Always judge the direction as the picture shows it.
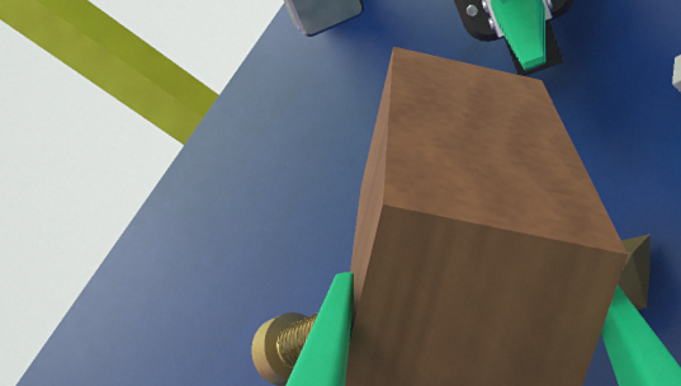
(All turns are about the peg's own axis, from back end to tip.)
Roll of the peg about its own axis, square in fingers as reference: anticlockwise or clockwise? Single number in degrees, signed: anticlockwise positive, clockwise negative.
-12
